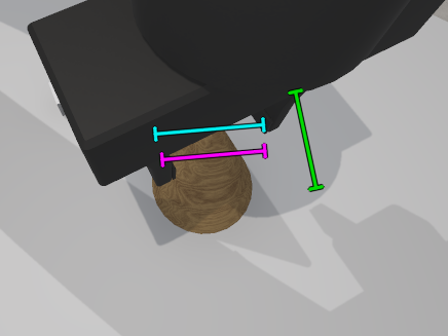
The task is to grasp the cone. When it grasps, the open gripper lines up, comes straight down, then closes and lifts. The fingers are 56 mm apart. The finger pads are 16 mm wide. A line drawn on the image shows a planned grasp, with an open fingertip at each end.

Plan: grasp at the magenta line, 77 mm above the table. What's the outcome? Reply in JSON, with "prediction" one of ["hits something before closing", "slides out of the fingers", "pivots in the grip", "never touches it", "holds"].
{"prediction": "holds"}
